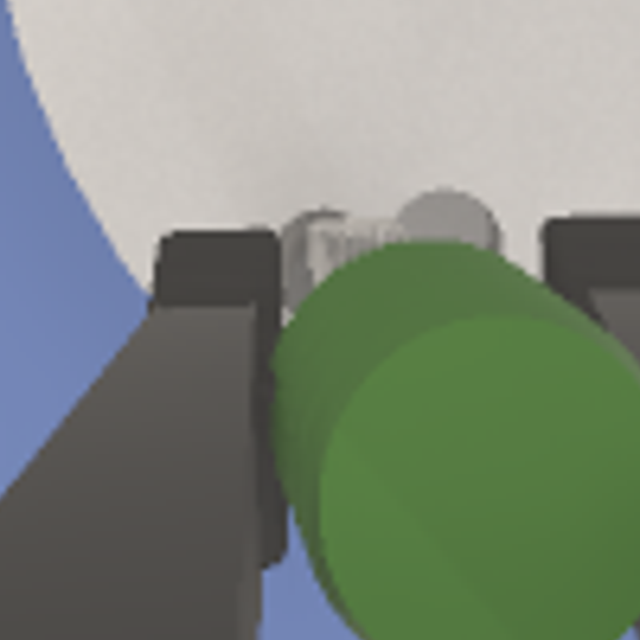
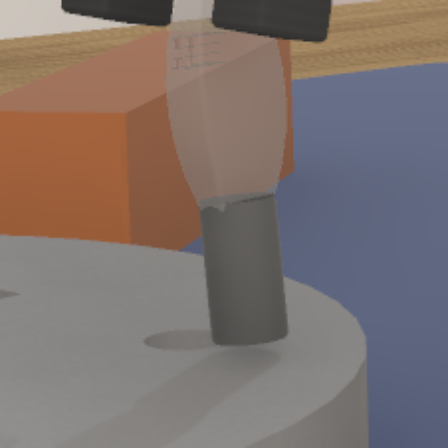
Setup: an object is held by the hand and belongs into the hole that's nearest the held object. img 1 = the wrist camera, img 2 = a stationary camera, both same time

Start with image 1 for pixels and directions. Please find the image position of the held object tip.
(322, 262)
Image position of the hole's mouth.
(445, 248)
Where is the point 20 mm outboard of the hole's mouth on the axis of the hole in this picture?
(465, 290)
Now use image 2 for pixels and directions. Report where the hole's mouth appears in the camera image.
(186, 339)
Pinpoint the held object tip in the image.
(250, 338)
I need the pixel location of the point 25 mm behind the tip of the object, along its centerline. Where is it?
(226, 92)
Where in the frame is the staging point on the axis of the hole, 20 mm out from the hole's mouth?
(179, 148)
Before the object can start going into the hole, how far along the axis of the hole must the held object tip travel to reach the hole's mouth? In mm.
1.5 mm
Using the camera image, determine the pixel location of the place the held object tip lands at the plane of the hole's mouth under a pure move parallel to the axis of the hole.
(251, 352)
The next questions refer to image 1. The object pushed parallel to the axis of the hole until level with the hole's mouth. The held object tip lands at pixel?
(321, 259)
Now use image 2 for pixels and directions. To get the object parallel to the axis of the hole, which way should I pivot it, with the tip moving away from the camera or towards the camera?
away
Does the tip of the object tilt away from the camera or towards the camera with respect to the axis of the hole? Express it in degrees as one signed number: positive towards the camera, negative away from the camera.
4.1
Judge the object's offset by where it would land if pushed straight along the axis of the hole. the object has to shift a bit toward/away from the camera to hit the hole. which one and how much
away, 6.5 mm
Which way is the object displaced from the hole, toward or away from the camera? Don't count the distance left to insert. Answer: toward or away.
toward
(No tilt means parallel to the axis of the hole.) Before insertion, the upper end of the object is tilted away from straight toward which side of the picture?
Left
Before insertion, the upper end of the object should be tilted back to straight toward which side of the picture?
Right
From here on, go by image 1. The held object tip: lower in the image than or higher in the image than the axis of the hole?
lower
